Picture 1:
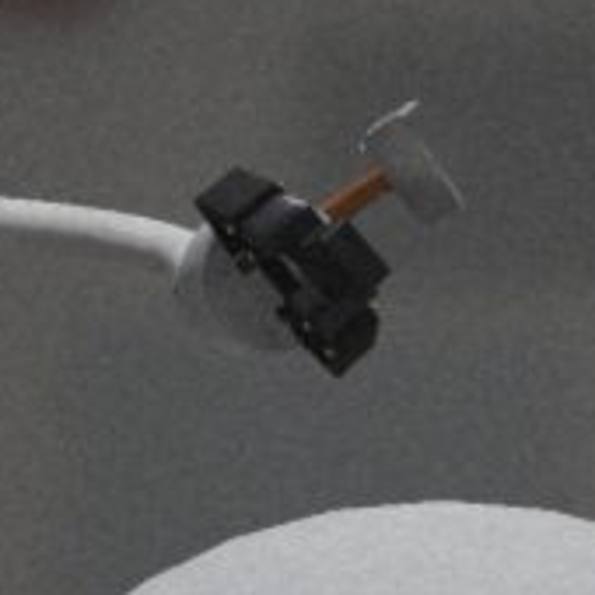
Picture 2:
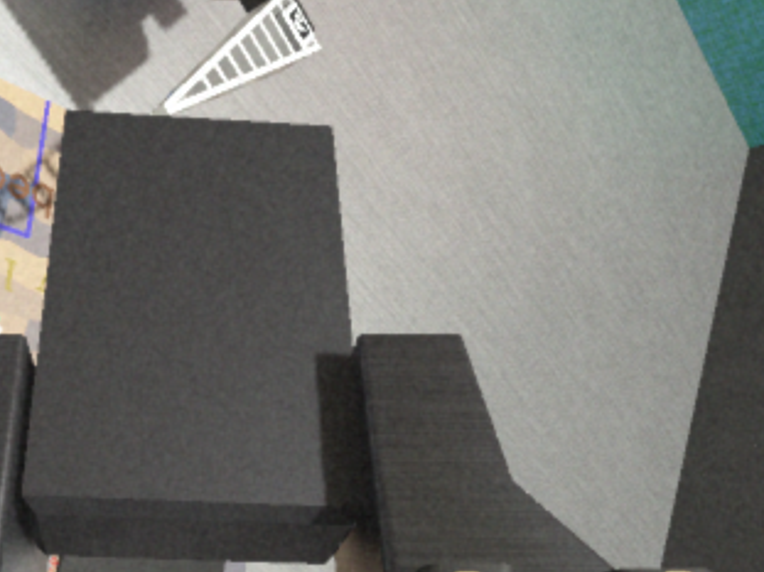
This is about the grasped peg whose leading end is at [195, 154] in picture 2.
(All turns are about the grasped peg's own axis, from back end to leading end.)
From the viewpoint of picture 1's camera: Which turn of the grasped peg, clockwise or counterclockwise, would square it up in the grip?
Clockwise
